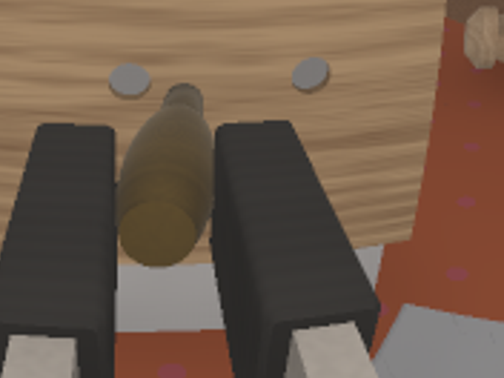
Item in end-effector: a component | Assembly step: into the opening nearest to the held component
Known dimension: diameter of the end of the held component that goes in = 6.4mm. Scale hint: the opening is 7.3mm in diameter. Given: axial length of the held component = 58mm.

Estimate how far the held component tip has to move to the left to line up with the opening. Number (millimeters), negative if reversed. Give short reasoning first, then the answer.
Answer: Tip at (183, 101), opening at (129, 82)
Gap along the axis ≈ 6.4 mm
Pushed straight in, it lands at (181, 85)
Its miss has a component of 51.4 px to the right
Scale that way ≈ 5.81 px/mm
Offset = 51.4 / 5.81 = 8.8 mm
Answer: +8.8
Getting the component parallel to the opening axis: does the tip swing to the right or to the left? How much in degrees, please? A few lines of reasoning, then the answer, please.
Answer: Tip at (183, 101)
50 mm back along its center line: (163, 202)
If it were straight, that would be at (219, 310)
The difference has a component of 48.2 px to the left
At about 10.72 px/mm, that's 48.2 / 10.72 = 4.5 mm
Its rear end leans asin(4.5 / 50) = 5° that way, so its tip points to the right
Answer: 5° left
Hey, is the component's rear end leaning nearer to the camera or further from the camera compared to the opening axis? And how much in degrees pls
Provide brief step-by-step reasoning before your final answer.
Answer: If it were straight, the component would be seen about 27° from end-on
It's seen about 11° from end-on
Its rear end leans 27 - 11 = 16° nearer to the camera, so its tip points further from the camera
Answer: 16° nearer
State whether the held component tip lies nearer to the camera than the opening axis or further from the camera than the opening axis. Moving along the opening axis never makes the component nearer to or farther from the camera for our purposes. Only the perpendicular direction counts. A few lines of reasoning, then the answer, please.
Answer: Tip at (183, 101), opening at (129, 82)
Gap along the axis ≈ 6.4 mm
Pushed straight in, it lands at (181, 85)
Its miss has a component of 6.8 px further from the camera
Scale that way ≈ 5.08 px/mm
Offset = 6.8 / 5.08 = 1.3 mm
Answer: further
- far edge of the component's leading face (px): (184, 119)
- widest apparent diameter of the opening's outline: 42 px
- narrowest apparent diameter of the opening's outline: 37 px
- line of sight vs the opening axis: 25°
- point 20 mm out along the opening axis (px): (128, 137)
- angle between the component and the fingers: 16°
